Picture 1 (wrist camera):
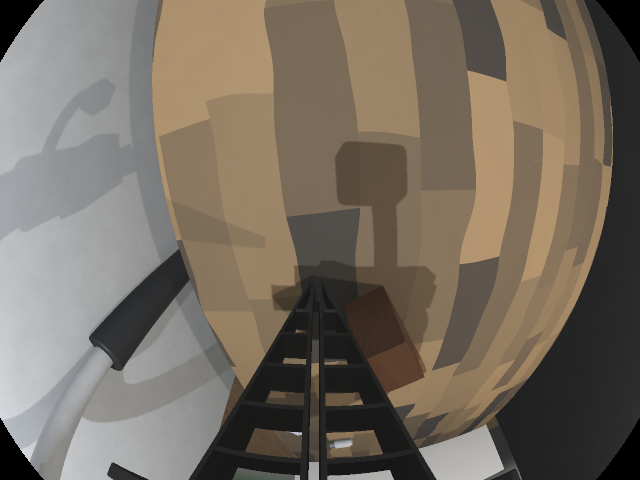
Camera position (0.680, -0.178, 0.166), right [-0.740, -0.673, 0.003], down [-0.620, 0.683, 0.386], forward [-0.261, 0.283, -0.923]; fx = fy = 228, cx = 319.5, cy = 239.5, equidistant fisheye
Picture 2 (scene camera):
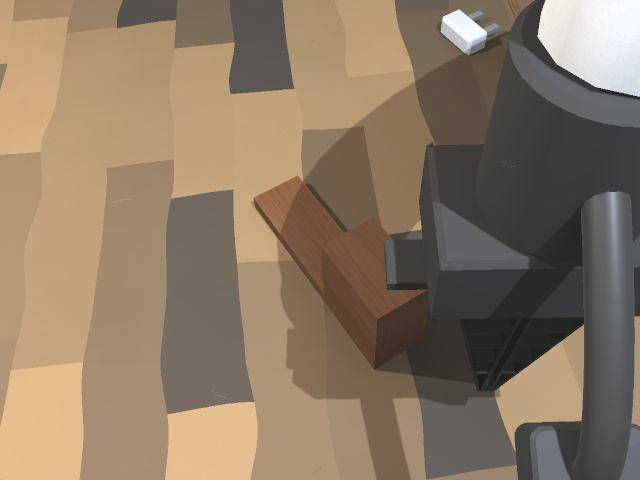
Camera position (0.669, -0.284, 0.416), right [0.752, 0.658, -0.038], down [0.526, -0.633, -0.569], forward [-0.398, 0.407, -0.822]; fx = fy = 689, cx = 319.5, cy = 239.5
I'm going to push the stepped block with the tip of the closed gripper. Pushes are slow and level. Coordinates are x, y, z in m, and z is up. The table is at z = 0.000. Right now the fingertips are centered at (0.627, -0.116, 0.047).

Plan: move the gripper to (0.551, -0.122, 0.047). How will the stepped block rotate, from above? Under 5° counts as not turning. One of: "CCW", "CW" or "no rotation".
CW

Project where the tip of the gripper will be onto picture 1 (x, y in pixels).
(394, 334)

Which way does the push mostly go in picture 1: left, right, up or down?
right

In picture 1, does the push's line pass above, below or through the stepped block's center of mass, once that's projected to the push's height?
Above it
